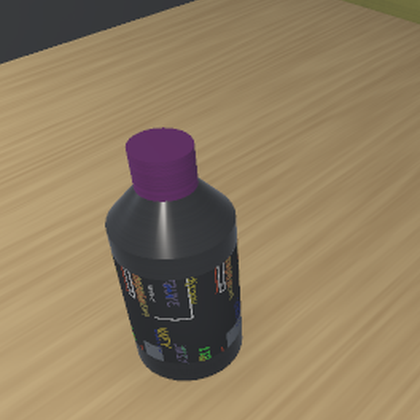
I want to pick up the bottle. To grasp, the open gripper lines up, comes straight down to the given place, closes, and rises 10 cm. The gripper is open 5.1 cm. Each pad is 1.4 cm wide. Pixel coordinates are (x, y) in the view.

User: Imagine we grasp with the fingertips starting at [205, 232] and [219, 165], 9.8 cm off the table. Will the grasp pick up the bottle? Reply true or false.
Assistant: false
